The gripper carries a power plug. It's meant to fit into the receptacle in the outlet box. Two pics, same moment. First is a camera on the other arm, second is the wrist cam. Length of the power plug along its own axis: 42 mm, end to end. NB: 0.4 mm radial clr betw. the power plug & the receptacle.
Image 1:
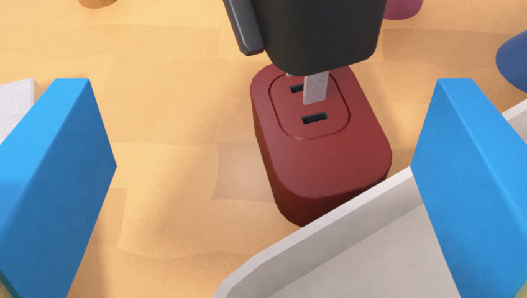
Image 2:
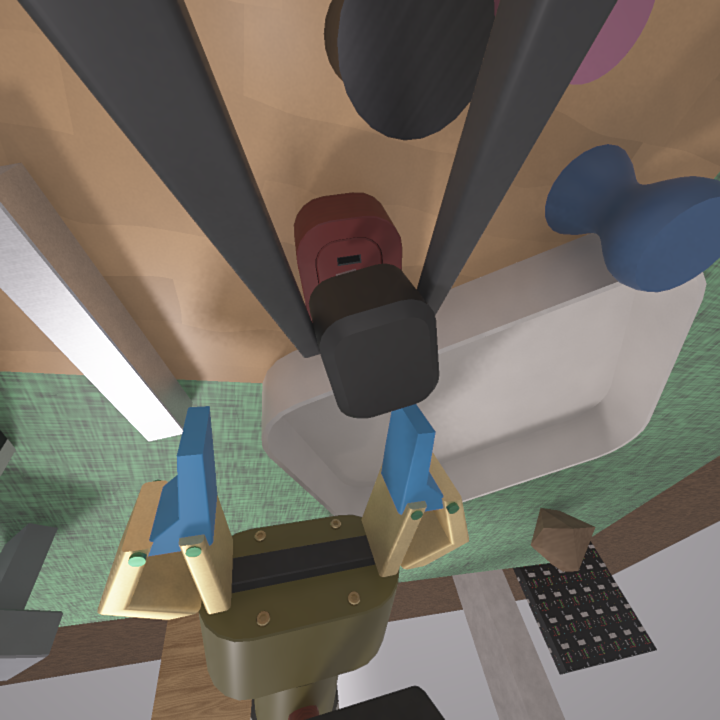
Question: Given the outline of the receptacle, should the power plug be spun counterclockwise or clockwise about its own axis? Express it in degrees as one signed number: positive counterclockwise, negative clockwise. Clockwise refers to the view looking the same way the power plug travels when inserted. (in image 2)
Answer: -6

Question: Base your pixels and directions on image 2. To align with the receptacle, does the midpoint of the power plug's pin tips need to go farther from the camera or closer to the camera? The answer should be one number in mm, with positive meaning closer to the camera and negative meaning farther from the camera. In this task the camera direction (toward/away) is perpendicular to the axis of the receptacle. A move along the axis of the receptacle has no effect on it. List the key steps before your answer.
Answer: Image 2: tip at (350, 291), receptacle at (350, 277)
Image 1: tip at (304, 87), receptacle at (308, 102)
Let g be the gap along the axis, d the offset away from image 2's camera, and s the offset to the right in image 2
s ≈ -1.5 mm
In image 2 it looks 4.0 mm out along the axis: 0.53 g + 0.85 d + 0.01 s = 4.0
In image 1 it looks 4.2 mm out along the axis: 0.64 g - 0.67 d + 0.38 s = 4.2
Solving: g = 7.5 mm, d = 0.0 mm
So: 0.0

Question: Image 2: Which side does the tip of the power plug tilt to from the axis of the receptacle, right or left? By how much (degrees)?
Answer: 4° left

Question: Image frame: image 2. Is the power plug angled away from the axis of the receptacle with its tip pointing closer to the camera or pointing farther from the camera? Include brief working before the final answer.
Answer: Tip at (350, 291)
30 mm back along its center line: (374, 344)
If it were straight, that would be at (368, 353)
The difference has a component of 6.8 px closer to the camera
At about 2.82 px/mm, that's 6.8 / 2.82 = 2.4 mm
Its rear end leans asin(2.4 / 30) = 5° that way, so its tip points farther from the camera
So: Farther
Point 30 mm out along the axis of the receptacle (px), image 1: (312, 24)
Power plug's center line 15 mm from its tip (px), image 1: (308, 45)
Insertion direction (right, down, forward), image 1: [0.05, 0.55, 0.83]
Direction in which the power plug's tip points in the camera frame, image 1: [0.02, 0.63, 0.77]
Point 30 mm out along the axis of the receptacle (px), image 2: (368, 333)
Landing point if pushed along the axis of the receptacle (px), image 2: (346, 278)
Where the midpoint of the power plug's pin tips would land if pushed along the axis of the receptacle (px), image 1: (304, 103)
